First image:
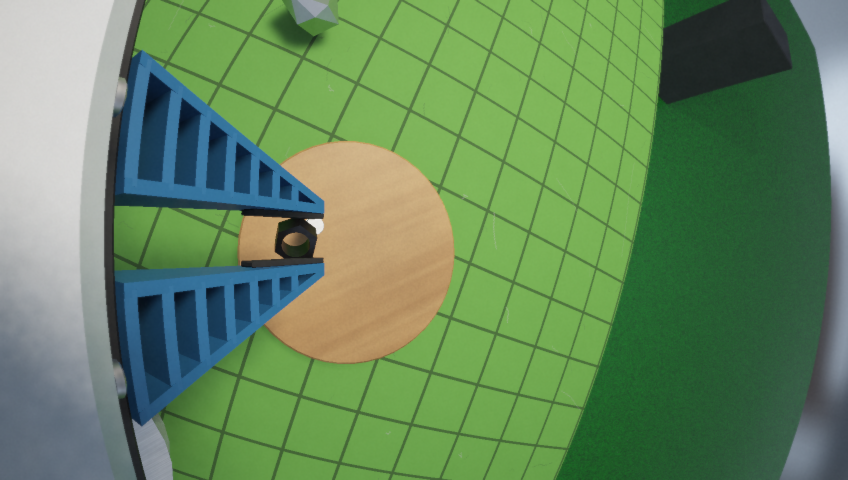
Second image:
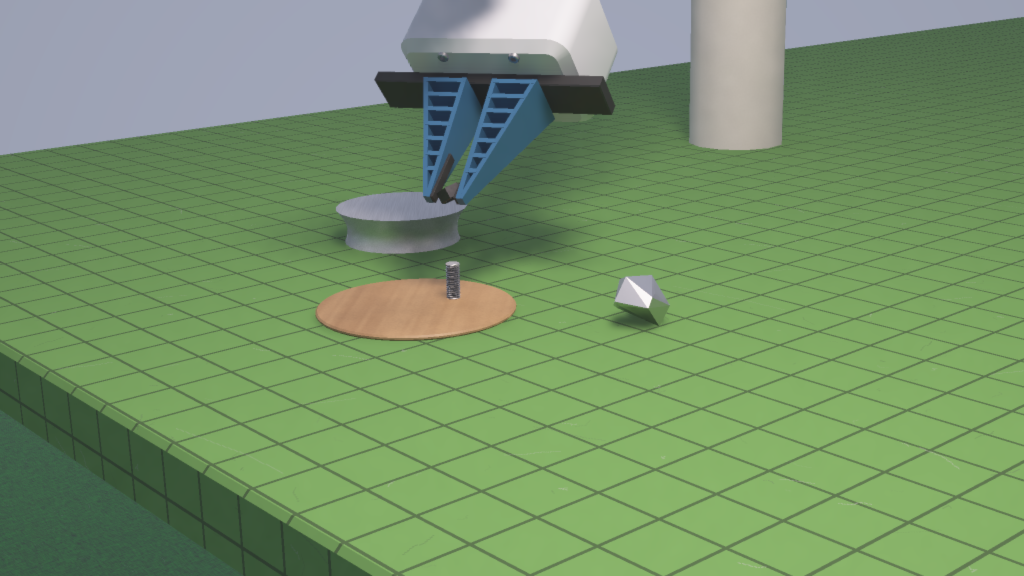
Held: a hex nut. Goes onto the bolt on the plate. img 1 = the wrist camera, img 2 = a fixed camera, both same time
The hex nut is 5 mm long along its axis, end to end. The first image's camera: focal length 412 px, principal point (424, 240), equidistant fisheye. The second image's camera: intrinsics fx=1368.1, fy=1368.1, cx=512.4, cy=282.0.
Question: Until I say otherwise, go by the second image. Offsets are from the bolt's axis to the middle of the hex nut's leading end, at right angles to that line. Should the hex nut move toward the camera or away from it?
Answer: toward
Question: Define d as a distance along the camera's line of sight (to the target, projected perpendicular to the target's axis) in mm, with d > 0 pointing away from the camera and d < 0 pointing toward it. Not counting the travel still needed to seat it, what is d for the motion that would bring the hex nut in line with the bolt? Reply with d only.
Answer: -9.1
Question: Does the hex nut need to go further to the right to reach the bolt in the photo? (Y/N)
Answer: N
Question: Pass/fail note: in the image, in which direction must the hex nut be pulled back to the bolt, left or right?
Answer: Left
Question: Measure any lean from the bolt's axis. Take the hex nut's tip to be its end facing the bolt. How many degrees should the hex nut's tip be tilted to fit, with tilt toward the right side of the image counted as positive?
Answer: -27°
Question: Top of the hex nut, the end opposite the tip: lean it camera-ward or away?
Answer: Camera-ward
